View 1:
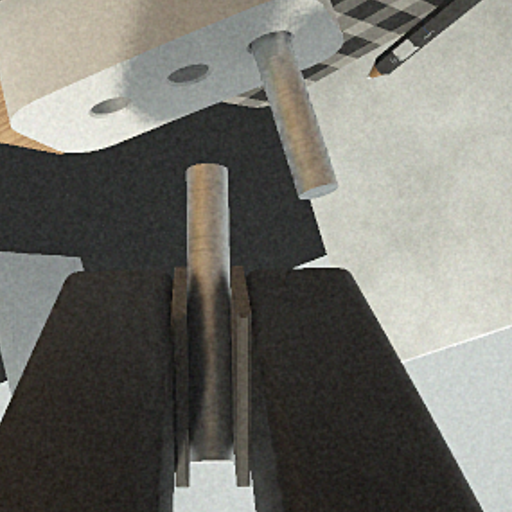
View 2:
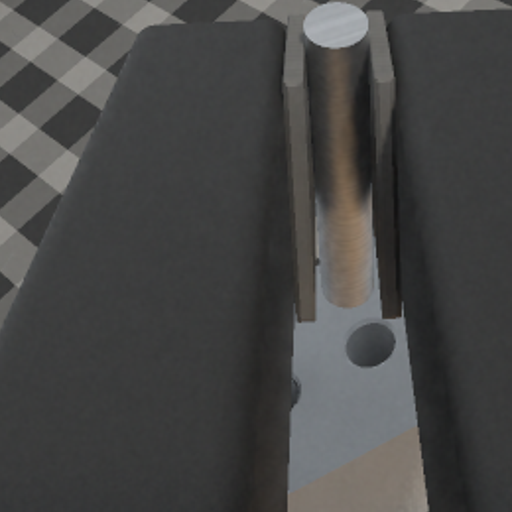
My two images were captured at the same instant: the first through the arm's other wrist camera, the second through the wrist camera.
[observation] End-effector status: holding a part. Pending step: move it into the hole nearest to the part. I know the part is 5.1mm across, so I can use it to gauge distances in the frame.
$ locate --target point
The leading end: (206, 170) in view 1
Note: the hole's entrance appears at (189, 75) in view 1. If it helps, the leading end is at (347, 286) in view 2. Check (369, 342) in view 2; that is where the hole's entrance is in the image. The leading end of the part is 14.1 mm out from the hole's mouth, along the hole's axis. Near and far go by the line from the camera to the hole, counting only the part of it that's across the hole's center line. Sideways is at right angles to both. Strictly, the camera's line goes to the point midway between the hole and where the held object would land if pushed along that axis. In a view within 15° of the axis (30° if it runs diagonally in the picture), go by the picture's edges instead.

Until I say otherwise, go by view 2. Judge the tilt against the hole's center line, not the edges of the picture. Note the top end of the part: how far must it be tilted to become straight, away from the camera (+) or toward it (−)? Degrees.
6°

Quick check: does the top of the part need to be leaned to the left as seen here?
Yes.

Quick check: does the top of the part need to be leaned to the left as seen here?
Yes.

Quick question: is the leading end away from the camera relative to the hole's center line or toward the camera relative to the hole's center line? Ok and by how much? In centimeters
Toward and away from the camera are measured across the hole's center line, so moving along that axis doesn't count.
Toward, 0.3 cm

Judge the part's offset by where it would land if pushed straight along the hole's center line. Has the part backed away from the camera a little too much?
No
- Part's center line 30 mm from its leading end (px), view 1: (211, 415)
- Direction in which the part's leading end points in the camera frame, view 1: [-0.01, -0.98, 0.18]
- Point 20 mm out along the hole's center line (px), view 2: (314, 230)
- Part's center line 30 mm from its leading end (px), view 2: (338, 72)
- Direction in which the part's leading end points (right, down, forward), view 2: [0.04, 0.67, 0.74]
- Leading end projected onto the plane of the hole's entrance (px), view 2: (384, 363)
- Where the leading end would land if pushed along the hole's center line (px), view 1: (177, 69)
